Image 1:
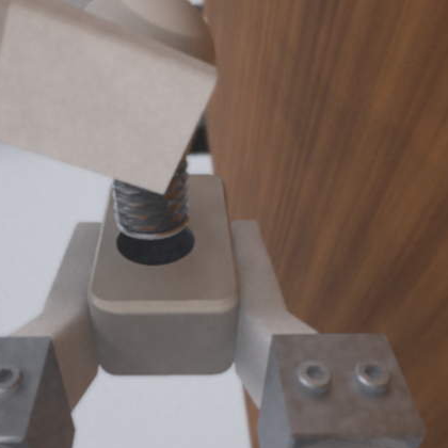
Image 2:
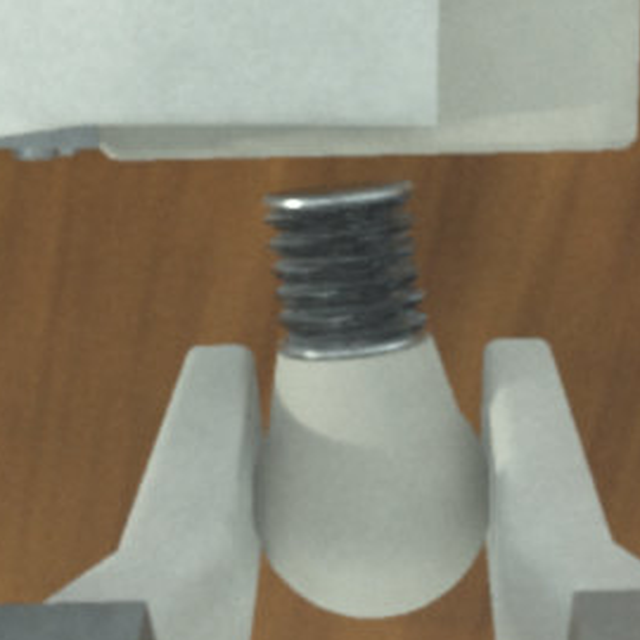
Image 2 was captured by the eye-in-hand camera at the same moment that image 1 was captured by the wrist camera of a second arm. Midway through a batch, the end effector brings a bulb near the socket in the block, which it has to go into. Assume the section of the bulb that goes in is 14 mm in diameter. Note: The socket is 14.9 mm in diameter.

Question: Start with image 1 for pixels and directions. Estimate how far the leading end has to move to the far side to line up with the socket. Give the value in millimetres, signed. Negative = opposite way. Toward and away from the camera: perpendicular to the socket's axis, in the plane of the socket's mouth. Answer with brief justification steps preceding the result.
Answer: Image 1: leading end at (152, 221), socket at (155, 240)
Image 2: leading end at (337, 187), socket at (319, 149)
Let g be the gap along the axis, d the offset away from image 1's camera, and s the offset to the right in image 1
s ≈ -0.4 mm
In image 1 it looks 3.5 mm out along the axis: 0.8 g + 0.6 d = 3.5
In image 2 it looks 1.4 mm across the axis (right is positive): 0.99 d + 0.14 s = 1.4
Solving: g = 3.3 mm, d = 1.5 mm
Answer: -1.5
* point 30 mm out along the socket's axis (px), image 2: (332, 473)
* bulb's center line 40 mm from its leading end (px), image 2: (384, 603)
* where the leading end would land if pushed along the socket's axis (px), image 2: (335, 149)
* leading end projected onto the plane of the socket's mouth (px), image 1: (153, 235)
